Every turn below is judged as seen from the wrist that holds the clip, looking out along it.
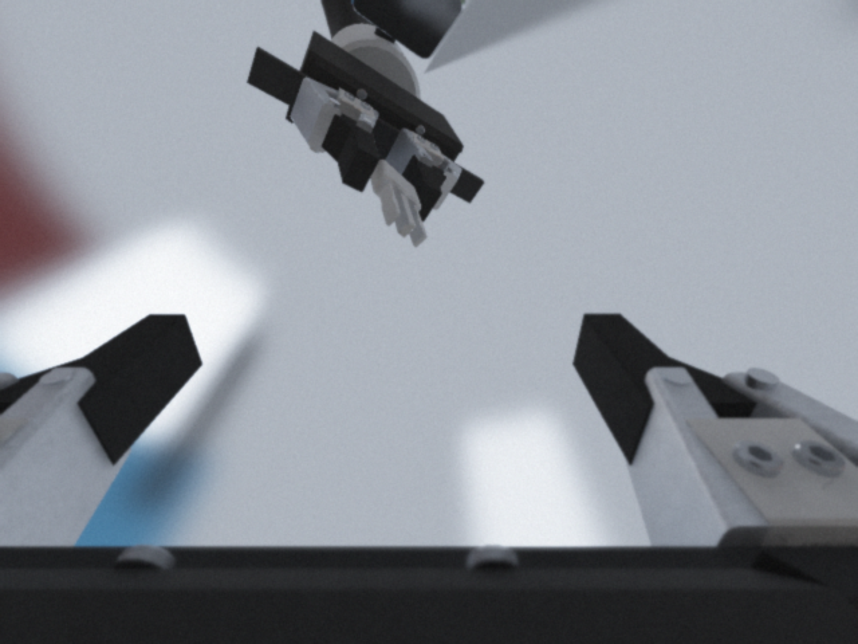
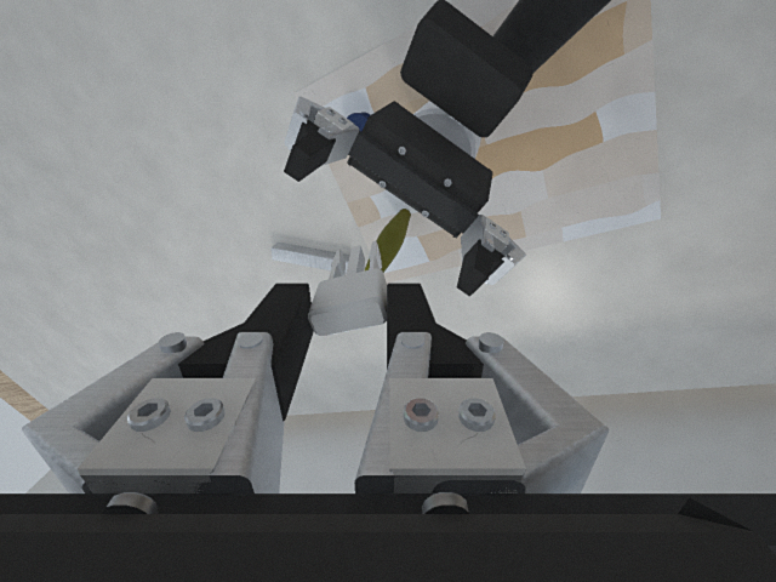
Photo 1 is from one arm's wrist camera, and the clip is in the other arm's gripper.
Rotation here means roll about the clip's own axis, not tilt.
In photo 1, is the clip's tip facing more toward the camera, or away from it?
Toward
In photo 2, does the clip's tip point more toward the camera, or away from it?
Away
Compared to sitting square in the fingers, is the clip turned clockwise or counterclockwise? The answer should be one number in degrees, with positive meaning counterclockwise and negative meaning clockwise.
+14
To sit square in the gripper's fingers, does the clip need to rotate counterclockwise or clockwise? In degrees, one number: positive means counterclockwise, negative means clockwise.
-14
